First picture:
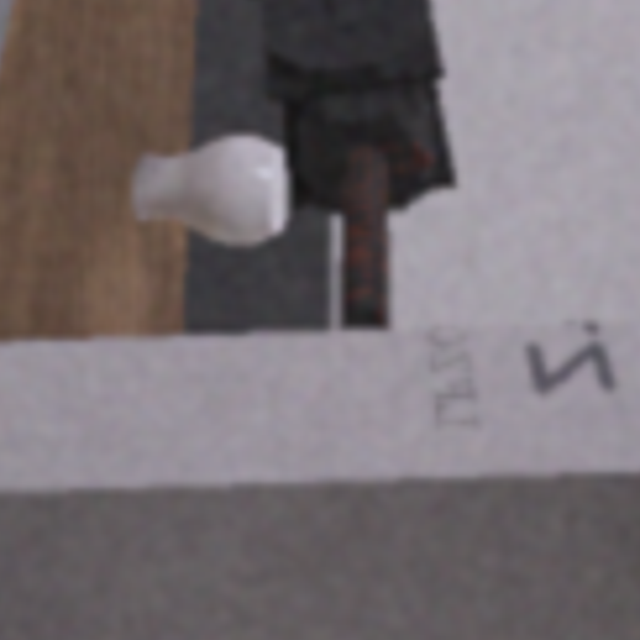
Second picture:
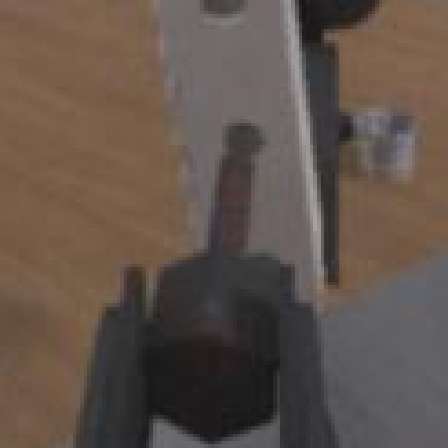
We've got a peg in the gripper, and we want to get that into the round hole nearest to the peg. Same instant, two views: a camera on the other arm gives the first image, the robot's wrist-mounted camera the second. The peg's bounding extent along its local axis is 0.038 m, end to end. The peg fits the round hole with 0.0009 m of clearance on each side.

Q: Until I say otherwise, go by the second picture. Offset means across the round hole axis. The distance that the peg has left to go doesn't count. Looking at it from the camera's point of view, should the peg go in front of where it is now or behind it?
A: behind
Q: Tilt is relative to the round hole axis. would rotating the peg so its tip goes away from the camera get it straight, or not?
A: no
